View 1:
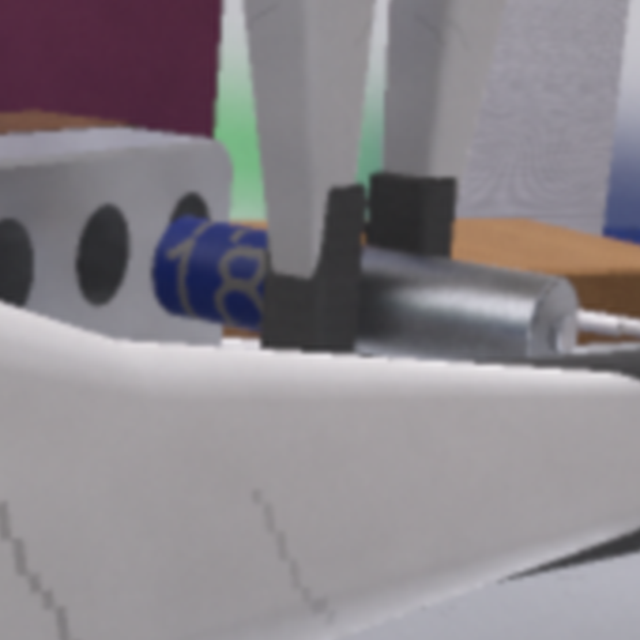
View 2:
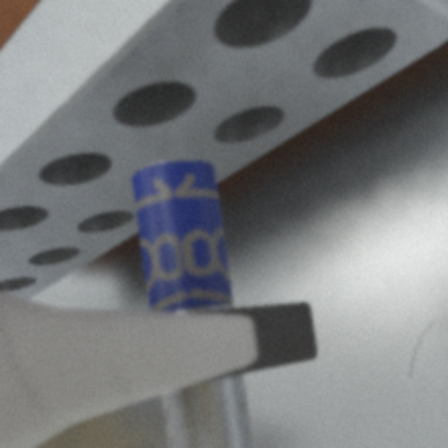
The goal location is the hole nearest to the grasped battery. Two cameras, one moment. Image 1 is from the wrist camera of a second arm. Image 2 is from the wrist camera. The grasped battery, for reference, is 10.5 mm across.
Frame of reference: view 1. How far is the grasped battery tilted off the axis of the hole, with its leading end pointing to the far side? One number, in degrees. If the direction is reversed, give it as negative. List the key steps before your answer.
If it were straight, the grasped battery would be seen about 62° from end-on
It's seen about 53° from end-on
Its back end leans 62 - 53 = 9° to the near side, so its leading end points to the far side
=> 9
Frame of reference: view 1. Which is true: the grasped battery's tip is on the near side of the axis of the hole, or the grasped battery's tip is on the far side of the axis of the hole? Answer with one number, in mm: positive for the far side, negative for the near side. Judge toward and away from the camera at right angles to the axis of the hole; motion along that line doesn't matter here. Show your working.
View 1: leading end at (179, 266), hole at (103, 255)
View 2: leading end at (172, 170), hole at (154, 105)
Let g be the gap along the axis, d the offset away from view 1's camera, and s the offset downward in view 1
s ≈ -0.2 mm
In view 1 it looks 8.0 mm out along the axis: 0.86 g + 0.5 d = 8.0
In view 2 it looks 0.0 mm across the axis (right is positive): 0.84 d + 0.54 s = 0.0
Solving: g = 9.2 mm, d = 0.1 mm
=> 0.1
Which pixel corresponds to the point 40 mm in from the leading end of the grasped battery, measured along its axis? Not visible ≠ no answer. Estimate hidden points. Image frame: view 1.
(518, 326)
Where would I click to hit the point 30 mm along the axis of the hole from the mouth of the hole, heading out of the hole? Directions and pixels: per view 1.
(361, 296)
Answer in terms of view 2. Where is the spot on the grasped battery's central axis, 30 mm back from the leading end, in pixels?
(206, 407)
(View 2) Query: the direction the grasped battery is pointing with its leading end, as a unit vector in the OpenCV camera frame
[-0.14, -0.99, 0.03]
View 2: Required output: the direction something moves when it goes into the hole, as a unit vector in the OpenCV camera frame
[-0.26, -0.96, 0.13]
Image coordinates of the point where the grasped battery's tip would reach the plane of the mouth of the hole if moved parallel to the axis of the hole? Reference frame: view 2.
(154, 104)
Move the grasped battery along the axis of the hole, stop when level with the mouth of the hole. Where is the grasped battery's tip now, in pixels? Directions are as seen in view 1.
(104, 254)
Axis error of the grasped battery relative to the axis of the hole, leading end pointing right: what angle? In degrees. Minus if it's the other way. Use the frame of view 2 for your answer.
7
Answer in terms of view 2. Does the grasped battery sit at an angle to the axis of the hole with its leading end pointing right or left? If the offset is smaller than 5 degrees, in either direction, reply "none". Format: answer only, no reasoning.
Right
